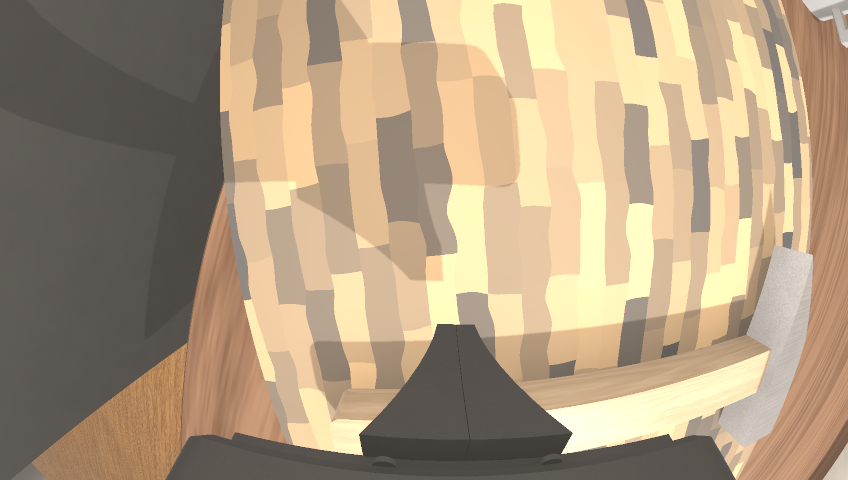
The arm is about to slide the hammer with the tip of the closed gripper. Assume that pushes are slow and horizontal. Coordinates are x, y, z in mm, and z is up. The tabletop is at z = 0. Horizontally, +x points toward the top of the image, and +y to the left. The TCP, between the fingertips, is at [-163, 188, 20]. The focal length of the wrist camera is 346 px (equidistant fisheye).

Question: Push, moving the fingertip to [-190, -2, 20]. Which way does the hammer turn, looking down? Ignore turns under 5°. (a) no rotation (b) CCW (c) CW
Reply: c
